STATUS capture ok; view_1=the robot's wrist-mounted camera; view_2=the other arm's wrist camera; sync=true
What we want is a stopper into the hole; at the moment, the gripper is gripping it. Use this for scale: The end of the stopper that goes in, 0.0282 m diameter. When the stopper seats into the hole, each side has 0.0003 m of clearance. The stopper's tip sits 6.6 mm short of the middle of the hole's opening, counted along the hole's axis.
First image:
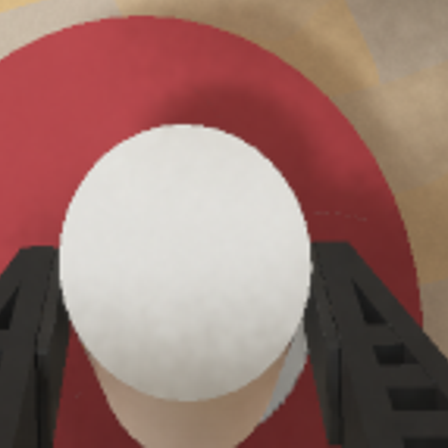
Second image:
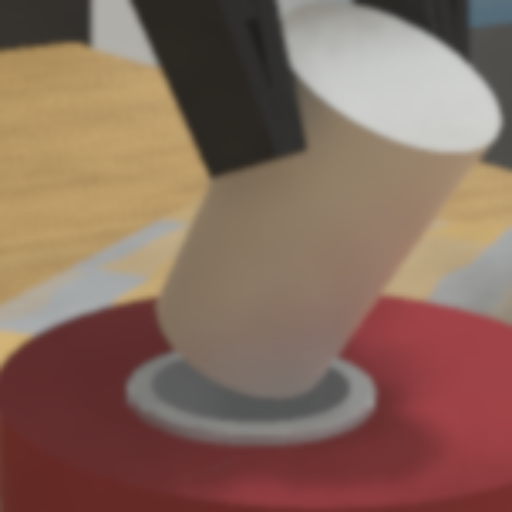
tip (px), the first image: (187, 348)
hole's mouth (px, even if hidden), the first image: (199, 308)
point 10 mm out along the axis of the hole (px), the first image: (201, 326)
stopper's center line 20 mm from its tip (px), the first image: (186, 307)
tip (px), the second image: (241, 332)
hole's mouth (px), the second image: (249, 384)
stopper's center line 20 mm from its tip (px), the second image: (305, 222)
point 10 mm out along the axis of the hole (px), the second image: (254, 318)
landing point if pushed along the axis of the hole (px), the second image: (239, 374)
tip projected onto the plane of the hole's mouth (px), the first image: (187, 335)
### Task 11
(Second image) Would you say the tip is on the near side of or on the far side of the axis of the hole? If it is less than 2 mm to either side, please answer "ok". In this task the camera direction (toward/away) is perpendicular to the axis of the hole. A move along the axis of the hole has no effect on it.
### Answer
far side
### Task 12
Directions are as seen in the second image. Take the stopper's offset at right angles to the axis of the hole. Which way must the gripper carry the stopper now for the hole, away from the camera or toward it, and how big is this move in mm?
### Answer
Toward the camera, 3.8 mm.
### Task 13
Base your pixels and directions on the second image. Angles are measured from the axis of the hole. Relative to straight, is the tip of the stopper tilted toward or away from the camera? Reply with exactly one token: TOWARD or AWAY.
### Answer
AWAY
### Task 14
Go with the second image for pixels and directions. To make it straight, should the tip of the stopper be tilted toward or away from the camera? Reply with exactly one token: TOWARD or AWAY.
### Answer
TOWARD
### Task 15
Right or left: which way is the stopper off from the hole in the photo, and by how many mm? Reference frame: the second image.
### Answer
Left, 1.7 mm
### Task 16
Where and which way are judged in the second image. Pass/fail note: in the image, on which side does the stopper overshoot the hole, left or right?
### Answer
Left
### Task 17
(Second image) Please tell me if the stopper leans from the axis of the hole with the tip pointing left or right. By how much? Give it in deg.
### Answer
22 degrees left
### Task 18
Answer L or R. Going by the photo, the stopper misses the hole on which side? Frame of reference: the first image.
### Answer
L
